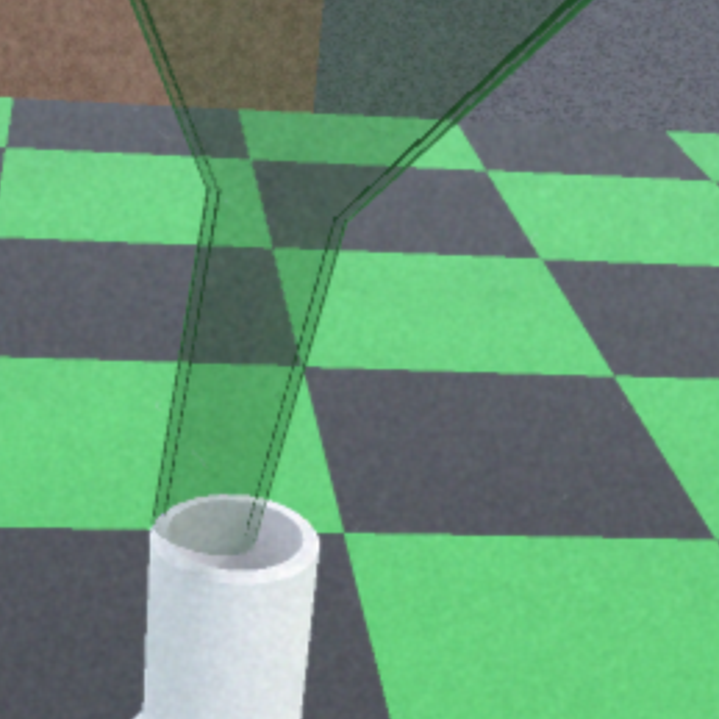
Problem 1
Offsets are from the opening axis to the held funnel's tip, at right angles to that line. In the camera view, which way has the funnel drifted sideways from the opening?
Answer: To the left
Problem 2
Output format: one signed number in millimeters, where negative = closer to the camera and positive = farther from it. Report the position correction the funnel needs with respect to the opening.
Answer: 6.8
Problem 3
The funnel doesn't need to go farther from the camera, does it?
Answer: Yes, it does.
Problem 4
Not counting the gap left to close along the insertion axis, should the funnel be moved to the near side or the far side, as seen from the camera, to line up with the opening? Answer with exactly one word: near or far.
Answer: far
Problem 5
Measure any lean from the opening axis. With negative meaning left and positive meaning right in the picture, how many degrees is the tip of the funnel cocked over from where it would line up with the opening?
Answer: -8°
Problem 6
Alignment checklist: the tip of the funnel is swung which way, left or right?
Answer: left
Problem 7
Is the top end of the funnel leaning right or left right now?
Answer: Right
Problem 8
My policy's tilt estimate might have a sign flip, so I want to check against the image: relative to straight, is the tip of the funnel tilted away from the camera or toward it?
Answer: The tip is tilted toward the camera.
